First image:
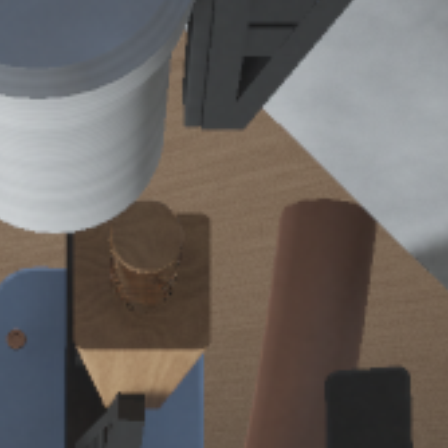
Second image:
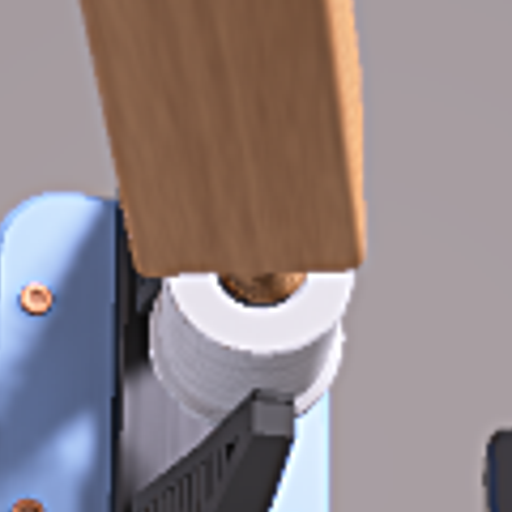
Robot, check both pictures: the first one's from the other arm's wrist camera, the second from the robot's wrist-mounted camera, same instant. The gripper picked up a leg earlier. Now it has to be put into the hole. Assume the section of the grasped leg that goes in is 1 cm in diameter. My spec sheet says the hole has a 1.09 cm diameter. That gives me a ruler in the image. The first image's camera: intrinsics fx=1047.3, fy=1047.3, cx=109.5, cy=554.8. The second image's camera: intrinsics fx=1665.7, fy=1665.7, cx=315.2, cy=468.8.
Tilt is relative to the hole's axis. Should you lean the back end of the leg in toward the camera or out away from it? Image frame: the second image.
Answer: away
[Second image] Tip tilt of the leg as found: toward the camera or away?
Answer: As found, the tip is tilted 2° away from the camera.
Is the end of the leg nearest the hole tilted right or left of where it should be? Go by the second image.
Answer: right
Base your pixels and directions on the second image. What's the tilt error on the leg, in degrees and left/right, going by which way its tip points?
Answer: 8° right
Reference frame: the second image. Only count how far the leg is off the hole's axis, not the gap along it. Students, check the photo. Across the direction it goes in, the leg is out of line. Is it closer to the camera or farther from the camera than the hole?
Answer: Closer
